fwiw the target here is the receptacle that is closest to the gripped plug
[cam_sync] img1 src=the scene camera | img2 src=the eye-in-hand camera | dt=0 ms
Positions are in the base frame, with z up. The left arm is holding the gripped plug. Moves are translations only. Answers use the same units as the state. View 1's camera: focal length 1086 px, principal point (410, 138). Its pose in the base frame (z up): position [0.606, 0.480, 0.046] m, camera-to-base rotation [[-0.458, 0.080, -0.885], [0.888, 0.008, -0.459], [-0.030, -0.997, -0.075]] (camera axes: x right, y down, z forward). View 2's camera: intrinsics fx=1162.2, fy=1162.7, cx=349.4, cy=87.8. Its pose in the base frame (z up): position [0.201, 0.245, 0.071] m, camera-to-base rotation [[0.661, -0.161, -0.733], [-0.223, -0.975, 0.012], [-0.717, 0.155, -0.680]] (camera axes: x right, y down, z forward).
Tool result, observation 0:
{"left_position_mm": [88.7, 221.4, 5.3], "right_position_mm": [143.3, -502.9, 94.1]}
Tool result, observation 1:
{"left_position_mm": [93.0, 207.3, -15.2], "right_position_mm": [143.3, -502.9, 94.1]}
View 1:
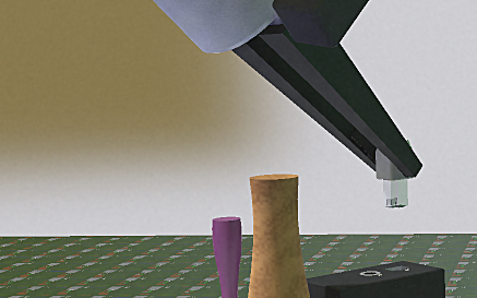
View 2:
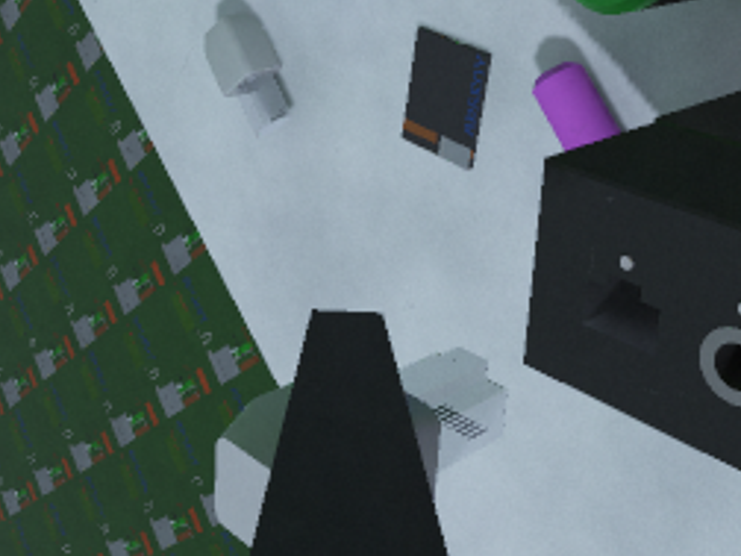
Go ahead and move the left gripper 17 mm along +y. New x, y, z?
[93.0, 224.3, -15.2]
